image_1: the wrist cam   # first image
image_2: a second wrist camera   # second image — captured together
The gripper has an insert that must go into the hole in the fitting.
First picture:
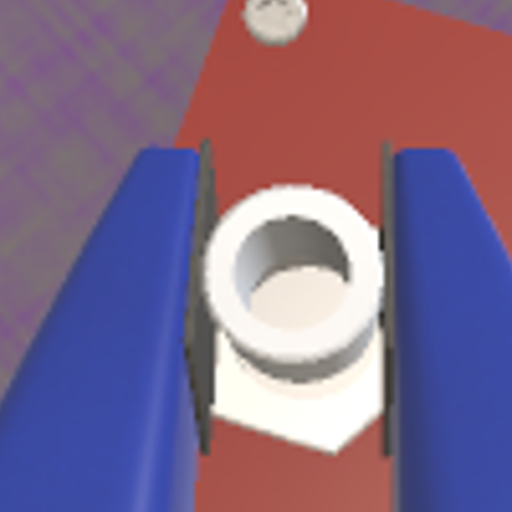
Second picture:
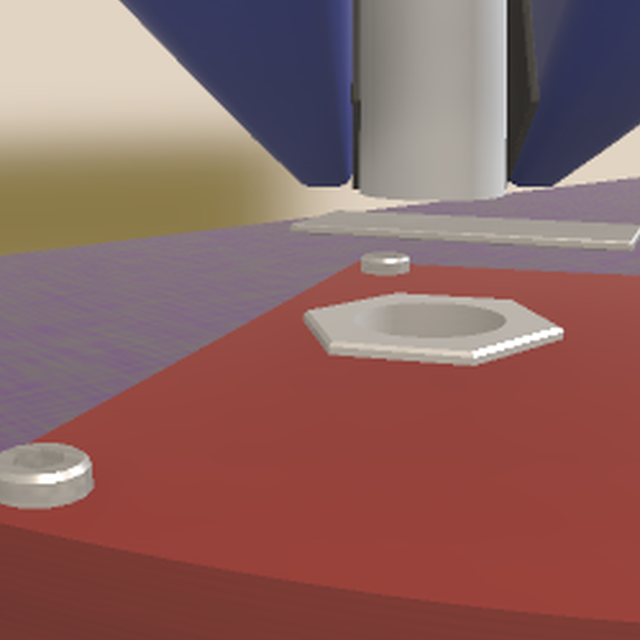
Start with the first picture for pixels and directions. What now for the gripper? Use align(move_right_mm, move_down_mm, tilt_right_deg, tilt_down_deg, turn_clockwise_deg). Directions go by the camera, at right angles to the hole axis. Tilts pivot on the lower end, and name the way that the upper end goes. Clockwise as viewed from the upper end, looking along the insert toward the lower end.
align(-0.1, 0.2, 0, 0, 0)

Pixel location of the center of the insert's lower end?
x=301, y=306

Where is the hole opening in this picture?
x=304, y=324

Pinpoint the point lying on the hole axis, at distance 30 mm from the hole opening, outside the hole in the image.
x=291, y=280

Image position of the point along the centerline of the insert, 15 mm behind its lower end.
x=294, y=282

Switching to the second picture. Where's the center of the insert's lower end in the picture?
x=432, y=192

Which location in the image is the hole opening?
x=430, y=318

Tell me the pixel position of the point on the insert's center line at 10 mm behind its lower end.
x=432, y=90

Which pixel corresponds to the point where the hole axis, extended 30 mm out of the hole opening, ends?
x=432, y=13

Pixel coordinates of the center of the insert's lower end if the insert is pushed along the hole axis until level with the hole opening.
x=430, y=318

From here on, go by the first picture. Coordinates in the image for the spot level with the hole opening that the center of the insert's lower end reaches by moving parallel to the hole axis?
x=305, y=322
